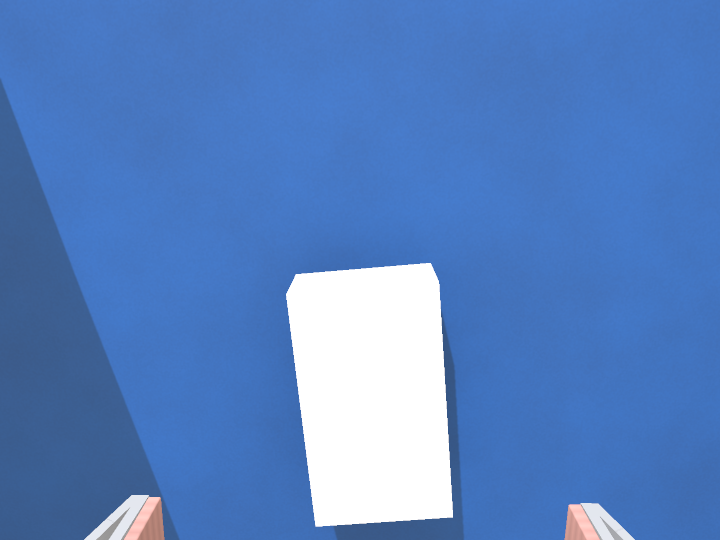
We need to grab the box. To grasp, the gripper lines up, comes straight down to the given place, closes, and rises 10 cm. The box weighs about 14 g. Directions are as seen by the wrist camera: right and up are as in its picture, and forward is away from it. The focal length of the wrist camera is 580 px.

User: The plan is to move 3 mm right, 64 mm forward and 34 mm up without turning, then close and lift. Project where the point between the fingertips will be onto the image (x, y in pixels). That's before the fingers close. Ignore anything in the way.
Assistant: (372, 308)

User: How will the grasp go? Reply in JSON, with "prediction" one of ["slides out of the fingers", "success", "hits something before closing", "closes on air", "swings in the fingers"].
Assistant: {"prediction": "success"}

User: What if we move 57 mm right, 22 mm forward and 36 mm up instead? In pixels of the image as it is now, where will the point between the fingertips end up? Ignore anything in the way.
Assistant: (635, 307)

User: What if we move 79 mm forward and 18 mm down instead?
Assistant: (361, 472)
